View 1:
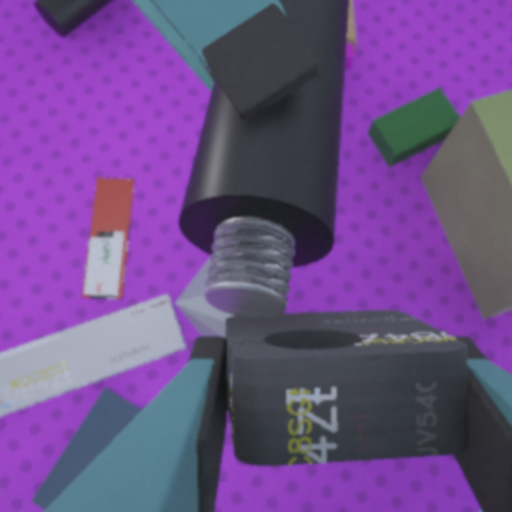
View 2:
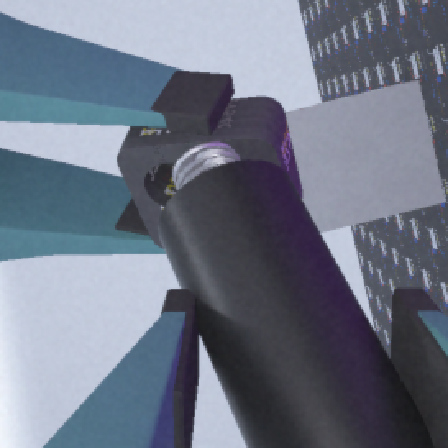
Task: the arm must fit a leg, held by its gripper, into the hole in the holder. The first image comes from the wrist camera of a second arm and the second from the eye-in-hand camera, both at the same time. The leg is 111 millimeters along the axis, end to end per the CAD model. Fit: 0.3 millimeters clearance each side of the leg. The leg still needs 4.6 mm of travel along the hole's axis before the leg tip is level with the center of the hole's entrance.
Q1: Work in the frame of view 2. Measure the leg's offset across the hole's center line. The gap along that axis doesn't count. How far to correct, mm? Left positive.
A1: 4.6 mm
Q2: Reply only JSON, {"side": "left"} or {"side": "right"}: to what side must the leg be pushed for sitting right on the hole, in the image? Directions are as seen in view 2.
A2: {"side": "left"}
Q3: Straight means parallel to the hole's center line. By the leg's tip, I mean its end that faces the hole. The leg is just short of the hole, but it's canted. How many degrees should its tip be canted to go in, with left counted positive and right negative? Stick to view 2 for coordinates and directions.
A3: -31°
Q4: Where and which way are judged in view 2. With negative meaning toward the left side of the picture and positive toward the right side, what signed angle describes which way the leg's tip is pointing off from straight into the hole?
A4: -31°
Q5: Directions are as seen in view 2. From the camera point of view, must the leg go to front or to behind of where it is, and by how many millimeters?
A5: To behind, 14.6 mm
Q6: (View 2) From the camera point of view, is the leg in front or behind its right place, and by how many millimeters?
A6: In front, 14.6 mm
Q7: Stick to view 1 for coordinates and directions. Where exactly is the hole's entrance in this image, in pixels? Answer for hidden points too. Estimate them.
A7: (312, 338)
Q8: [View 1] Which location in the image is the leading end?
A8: (245, 303)
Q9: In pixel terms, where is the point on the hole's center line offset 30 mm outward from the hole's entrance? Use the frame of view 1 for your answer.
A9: (309, 160)
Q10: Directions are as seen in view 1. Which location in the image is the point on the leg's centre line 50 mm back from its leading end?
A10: (278, 92)
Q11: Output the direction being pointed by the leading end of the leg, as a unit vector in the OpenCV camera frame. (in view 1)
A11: [-0.13, 0.87, -0.47]
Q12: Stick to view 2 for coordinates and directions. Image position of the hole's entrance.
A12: (176, 188)
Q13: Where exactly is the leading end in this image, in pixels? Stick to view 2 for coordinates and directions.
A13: (204, 166)
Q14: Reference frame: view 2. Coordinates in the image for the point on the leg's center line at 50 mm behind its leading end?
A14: (298, 360)
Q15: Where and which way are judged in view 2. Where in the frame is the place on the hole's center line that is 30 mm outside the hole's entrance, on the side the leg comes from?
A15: (145, 285)
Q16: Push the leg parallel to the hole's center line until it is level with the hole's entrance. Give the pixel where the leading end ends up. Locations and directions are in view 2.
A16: (208, 152)
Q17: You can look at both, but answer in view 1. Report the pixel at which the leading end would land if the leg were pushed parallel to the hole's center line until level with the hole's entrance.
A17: (245, 328)
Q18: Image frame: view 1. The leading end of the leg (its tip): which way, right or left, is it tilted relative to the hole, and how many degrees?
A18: Left, 8°
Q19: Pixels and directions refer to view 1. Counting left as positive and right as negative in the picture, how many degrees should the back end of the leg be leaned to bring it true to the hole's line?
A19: 8°
